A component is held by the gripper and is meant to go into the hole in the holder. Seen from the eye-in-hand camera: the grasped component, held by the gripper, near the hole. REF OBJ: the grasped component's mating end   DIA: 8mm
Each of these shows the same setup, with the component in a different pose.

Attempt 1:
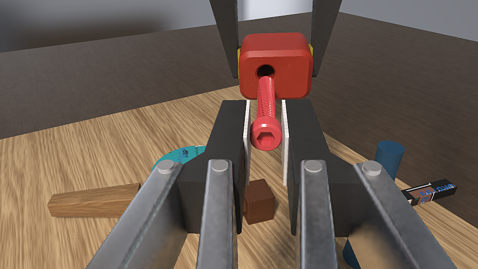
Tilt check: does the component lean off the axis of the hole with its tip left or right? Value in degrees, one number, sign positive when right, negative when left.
0
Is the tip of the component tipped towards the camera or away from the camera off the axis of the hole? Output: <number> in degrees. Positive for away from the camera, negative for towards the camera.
0
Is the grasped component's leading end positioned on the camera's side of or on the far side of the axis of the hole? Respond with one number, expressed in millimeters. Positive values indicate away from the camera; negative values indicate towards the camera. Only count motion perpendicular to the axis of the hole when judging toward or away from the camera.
0
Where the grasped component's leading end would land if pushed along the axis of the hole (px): (266, 74)
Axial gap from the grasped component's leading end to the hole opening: 10 mm

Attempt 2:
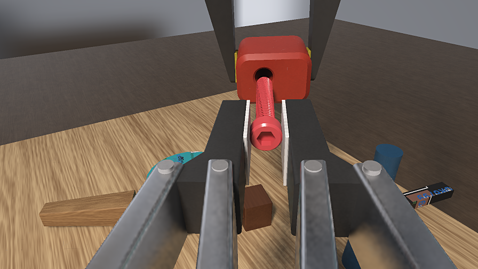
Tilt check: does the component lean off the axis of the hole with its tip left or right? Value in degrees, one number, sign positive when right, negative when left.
0
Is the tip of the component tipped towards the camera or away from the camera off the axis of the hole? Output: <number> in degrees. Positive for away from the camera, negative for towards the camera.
0
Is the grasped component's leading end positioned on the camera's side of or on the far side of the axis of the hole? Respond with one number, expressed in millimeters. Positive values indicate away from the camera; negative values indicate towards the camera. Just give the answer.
0
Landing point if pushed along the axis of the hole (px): (263, 78)
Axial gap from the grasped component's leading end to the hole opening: 7 mm

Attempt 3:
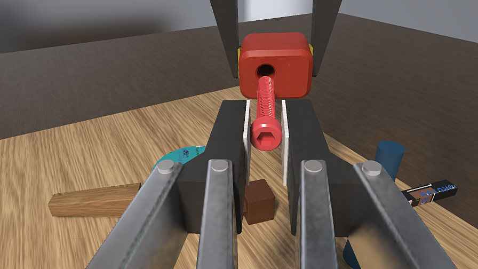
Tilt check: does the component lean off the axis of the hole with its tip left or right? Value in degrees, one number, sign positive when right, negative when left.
0
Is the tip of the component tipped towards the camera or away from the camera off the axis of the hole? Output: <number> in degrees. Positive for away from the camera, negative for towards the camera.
0
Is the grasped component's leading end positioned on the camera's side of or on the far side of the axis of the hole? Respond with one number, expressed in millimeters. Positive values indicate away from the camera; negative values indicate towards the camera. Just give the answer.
0
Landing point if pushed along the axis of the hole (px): (265, 74)
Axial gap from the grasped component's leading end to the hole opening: 11 mm

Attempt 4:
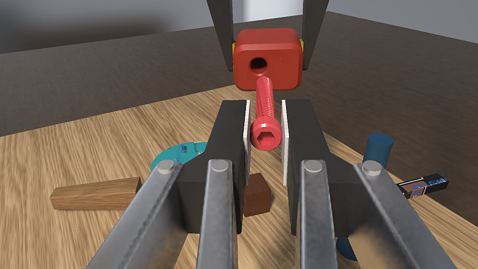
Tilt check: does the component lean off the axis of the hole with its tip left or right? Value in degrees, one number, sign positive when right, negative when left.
-1
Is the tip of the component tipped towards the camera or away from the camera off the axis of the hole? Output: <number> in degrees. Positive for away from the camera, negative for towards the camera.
0
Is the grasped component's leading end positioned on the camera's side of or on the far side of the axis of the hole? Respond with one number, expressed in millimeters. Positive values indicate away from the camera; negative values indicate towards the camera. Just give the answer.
0
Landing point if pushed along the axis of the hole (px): (264, 66)
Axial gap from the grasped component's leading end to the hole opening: 22 mm

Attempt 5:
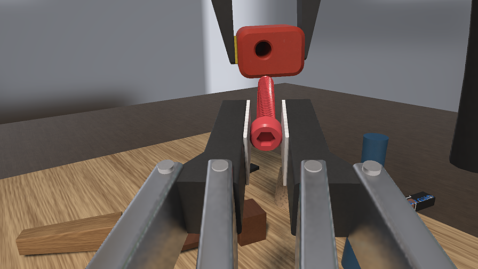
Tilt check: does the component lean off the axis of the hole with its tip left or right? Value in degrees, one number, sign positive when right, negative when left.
7
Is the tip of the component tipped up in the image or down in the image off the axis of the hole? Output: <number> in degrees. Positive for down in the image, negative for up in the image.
-13
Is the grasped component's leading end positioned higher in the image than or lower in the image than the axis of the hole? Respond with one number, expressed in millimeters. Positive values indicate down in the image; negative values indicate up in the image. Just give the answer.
12
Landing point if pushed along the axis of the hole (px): (259, 71)
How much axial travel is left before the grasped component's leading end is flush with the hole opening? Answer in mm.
Can't tell exactly when looking along the axis: probably 17 to 37 mm. A look from the side would settle it.

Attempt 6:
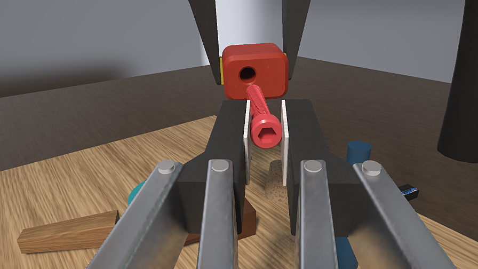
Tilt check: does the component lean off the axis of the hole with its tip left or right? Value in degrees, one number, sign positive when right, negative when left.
0
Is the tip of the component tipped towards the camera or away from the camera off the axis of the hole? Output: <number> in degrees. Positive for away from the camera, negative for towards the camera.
0
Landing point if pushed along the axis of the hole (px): (248, 75)
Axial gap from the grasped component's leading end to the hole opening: 28 mm

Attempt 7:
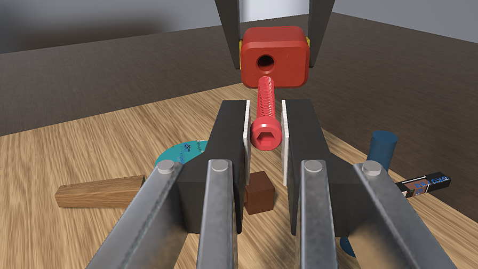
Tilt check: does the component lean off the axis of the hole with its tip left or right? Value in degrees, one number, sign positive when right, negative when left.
0
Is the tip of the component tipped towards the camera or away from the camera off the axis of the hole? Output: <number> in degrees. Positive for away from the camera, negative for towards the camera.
0
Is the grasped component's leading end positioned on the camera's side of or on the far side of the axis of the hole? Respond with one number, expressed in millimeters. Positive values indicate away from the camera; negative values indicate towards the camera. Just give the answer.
0
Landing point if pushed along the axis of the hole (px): (265, 64)
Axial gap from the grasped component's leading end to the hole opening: 25 mm

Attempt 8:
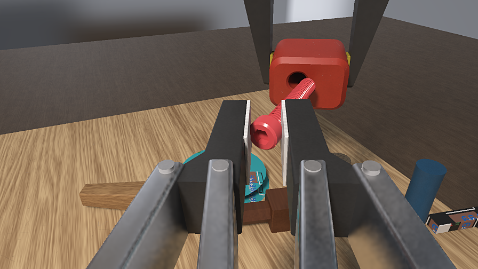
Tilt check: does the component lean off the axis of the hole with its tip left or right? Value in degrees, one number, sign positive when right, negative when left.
19
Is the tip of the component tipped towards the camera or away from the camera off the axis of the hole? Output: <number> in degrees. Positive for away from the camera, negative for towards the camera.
-1
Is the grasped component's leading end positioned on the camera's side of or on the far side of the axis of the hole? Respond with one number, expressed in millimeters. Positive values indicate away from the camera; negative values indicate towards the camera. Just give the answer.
-1
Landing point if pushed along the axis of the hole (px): (308, 80)
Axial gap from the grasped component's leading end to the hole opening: 6 mm
